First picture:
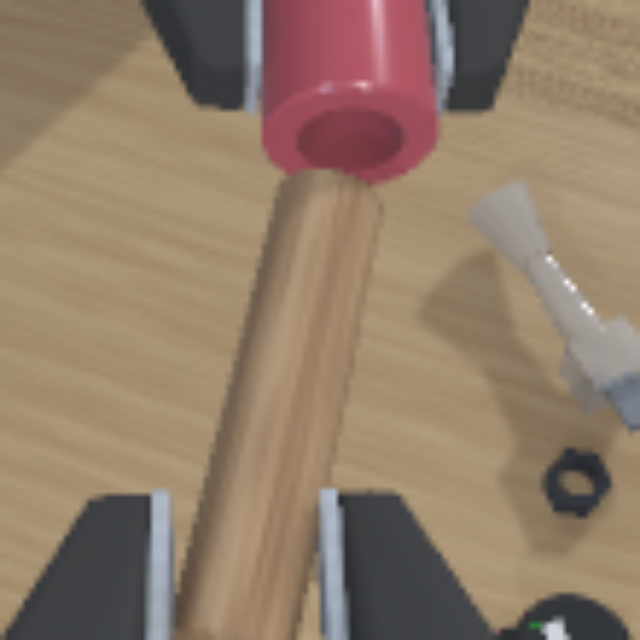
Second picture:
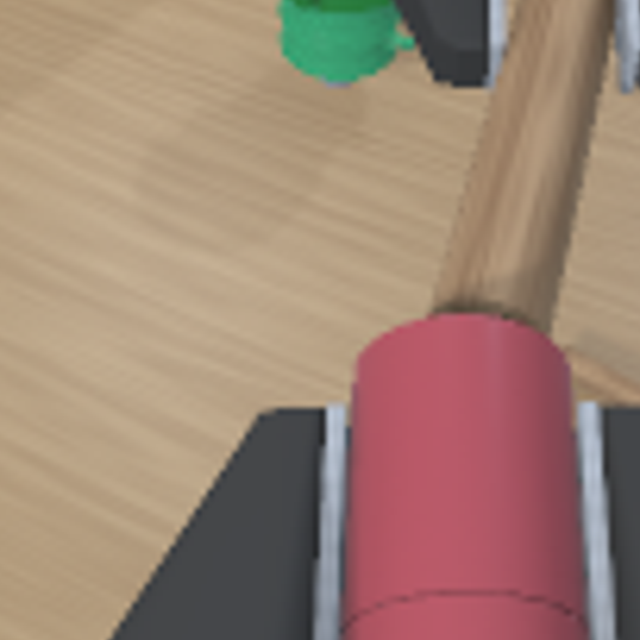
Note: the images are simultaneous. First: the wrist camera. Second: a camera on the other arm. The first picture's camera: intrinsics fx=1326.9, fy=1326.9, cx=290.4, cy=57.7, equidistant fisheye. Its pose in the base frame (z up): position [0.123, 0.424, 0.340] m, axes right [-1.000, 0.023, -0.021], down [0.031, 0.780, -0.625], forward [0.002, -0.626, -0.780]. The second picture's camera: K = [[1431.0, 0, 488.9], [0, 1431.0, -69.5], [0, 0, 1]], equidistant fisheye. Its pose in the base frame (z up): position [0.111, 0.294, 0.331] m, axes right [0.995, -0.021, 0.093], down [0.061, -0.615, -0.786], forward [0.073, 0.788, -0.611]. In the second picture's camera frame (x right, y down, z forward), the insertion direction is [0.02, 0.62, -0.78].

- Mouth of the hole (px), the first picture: (350, 140)
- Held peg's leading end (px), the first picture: (330, 196)
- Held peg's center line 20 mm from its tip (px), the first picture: (286, 395)
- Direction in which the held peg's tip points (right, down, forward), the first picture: [0.19, -0.75, 0.63]
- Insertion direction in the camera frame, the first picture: [-0.02, -0.78, 0.63]
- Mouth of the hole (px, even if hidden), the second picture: (462, 374)
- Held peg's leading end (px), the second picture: (485, 341)
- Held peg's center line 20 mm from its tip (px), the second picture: (531, 157)
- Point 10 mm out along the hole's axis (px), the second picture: (461, 269)
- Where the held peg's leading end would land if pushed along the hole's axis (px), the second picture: (486, 390)
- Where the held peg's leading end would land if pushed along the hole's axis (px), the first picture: (328, 154)
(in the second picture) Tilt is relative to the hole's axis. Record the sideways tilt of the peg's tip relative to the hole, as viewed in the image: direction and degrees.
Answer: Left, 13°
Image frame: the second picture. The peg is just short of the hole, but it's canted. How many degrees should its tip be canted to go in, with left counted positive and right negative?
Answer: -13°
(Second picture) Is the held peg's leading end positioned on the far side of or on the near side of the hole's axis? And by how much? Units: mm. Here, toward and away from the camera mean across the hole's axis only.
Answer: 2.3 mm to the far side
